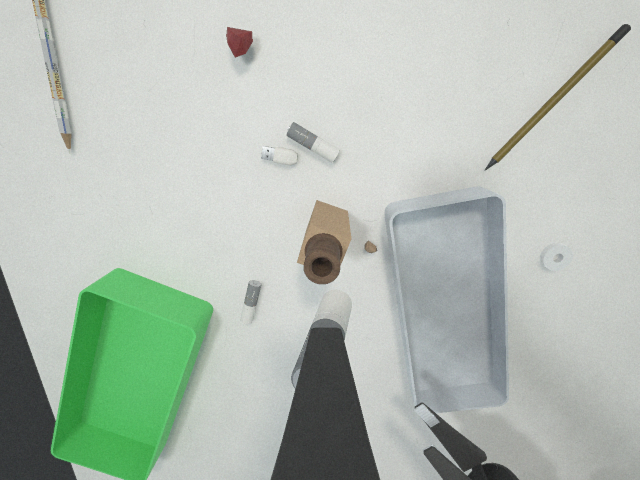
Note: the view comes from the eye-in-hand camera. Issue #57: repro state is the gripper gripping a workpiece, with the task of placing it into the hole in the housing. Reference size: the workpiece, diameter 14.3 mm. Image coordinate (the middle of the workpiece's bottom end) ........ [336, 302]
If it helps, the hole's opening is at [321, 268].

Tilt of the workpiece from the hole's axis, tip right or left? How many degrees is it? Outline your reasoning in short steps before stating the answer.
Tip at [336, 302]
10 mm back along its center line: [333, 314]
If it were straight, that would be at [336, 315]
The difference has a component of 3.7 px left
At about 2.31 px/mm, that's 3.7 / 2.31 = 1.6 mm
Its tail end leans asin(1.6 / 10) = 9° that way, so its tip points right
So: 9° right
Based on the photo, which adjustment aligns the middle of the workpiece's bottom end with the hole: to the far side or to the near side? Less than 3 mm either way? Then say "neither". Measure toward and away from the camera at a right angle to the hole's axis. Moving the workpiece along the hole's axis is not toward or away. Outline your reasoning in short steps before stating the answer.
Tip at [336, 302], hole at [321, 268]
Gap along the axis ≈ 72.0 mm
Pushed straight in, it lands at [336, 247]
Its miss has a component of 22.0 px to the near side
Scale that way ≈ 1.35 px/mm
Offset = 22.0 / 1.35 = 16.3 mm
So: far side
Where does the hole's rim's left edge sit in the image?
[311, 267]
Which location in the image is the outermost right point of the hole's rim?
[332, 268]
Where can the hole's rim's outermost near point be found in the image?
[322, 258]
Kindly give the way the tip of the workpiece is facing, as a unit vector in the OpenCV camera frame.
[0.21, -0.33, 0.92]
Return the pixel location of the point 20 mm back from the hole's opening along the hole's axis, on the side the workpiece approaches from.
[320, 281]
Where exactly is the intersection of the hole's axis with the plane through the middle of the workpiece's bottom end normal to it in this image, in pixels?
[315, 331]
